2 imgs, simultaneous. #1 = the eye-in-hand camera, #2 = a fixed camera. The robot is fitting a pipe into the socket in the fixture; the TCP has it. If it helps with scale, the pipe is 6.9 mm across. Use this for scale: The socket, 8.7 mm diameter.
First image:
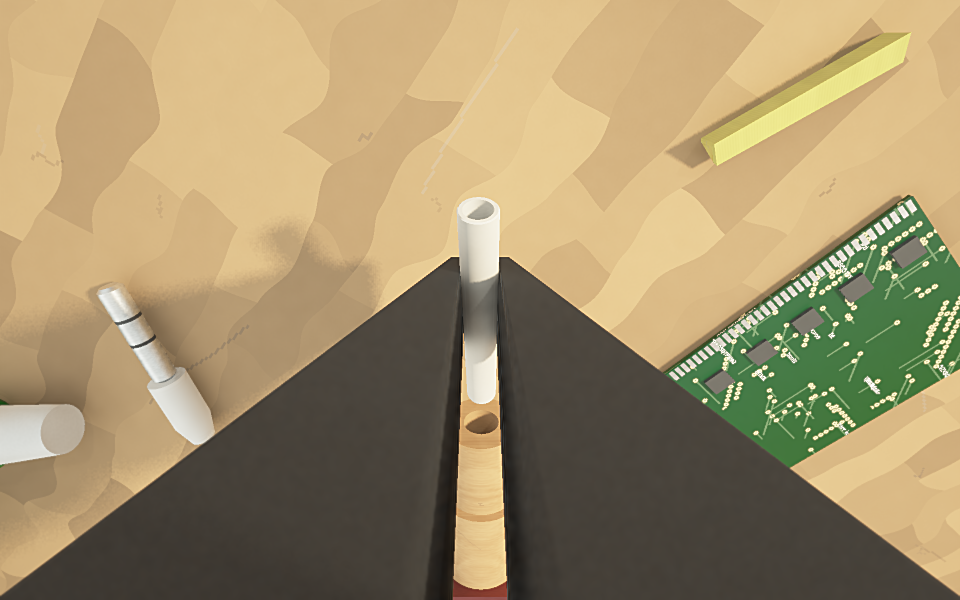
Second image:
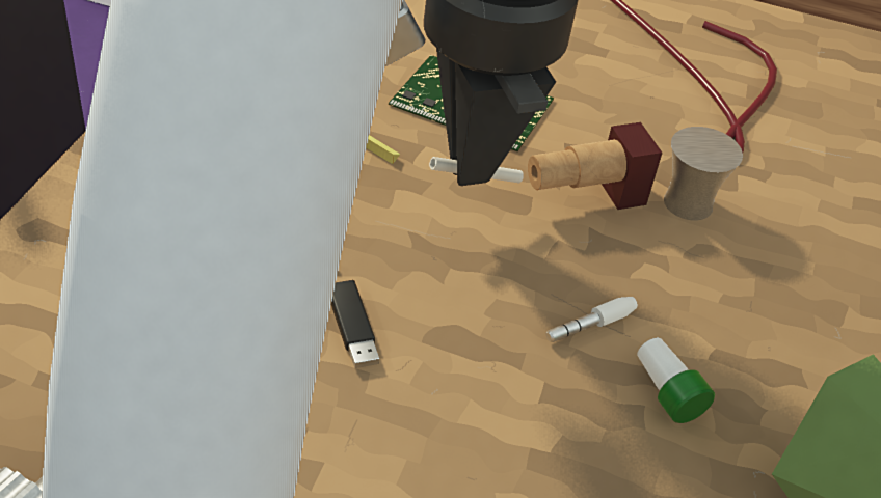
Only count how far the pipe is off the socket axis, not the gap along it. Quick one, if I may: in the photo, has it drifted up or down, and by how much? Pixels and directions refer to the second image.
Down, 0.9 mm
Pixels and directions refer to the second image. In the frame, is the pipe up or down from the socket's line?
It's down from the line in the frame.
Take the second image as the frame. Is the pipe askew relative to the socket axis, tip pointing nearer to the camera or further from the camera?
further
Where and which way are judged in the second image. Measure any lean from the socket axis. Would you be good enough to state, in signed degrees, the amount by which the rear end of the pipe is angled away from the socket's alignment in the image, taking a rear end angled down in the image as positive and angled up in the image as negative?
-14°
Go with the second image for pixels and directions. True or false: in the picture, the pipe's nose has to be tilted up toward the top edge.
True
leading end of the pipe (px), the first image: (481, 391)
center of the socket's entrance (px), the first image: (481, 421)
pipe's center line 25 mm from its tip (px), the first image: (480, 326)
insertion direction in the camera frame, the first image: [0.00, 0.88, 0.47]
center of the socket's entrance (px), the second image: (534, 172)
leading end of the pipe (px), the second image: (519, 176)
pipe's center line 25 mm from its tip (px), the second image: (481, 170)
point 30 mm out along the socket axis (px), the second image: (482, 180)
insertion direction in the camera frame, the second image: [0.95, -0.16, 0.29]
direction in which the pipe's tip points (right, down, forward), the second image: [0.85, 0.09, 0.52]
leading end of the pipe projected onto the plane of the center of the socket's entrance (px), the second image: (534, 174)
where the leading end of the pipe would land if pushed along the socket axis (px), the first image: (481, 418)
